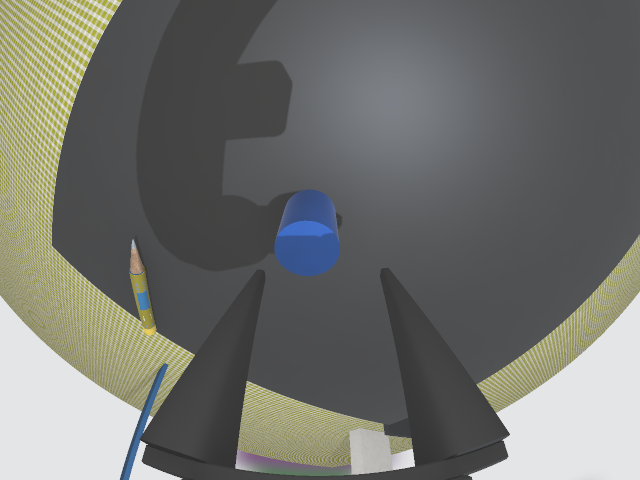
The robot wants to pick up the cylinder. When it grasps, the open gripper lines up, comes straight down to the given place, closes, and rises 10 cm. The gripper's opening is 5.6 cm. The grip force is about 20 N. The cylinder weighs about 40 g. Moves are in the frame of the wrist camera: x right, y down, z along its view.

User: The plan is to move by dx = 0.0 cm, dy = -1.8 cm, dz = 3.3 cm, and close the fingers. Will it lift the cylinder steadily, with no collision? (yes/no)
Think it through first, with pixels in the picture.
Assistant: Open fingertips: [276, 237] and [367, 235]
Their height above the table: 2.5 cm
Way in: clear.
The fingers overlap it by 2.1 cm from their tips.
Width at the pads: 3.4 cm
Once gripped, the pads press on it head-on.
Weight: about 40 g
Center of mass: [308, 229], 0.4 cm horizontally from the middle of where it's gripped
The pads can hold that.
Answer: yes

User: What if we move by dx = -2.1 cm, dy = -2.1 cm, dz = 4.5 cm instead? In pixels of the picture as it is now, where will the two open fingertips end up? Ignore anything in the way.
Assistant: [248, 233] and [332, 231]

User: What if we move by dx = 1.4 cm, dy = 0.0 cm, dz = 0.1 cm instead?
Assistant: [292, 274] and [405, 271]

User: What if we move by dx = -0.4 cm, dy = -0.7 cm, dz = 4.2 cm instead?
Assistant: [272, 255] and [359, 254]

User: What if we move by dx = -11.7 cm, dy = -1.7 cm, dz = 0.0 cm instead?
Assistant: [98, 238] and [159, 237]

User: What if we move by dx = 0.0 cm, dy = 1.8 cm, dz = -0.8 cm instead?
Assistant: [262, 314] and [383, 313]

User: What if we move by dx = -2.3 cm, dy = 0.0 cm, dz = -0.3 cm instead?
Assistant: [218, 273] and [332, 273]

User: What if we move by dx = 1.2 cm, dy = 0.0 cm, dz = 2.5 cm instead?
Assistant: [294, 268] and [390, 266]
